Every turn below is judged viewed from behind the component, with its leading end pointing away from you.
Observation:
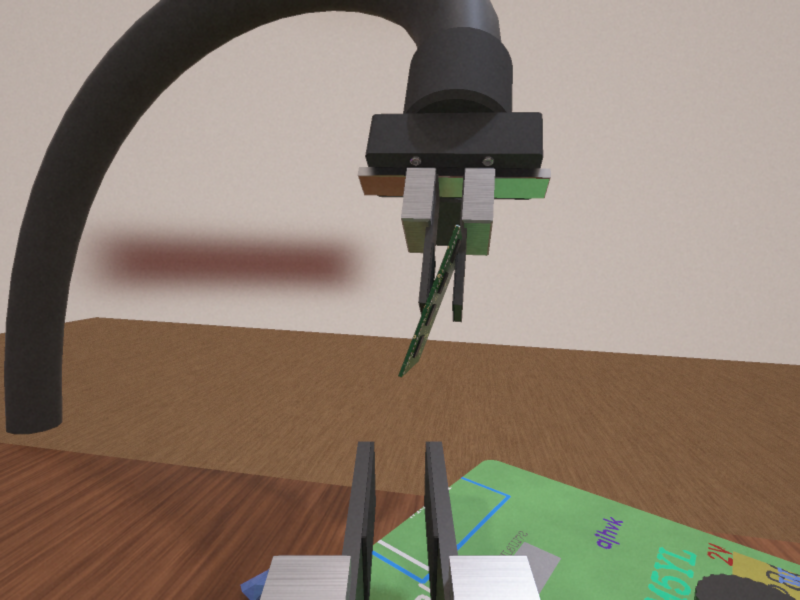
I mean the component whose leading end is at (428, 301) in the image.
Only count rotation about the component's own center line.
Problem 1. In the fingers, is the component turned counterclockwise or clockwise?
Counterclockwise
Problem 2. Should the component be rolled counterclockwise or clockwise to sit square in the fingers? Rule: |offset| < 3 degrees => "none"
Clockwise
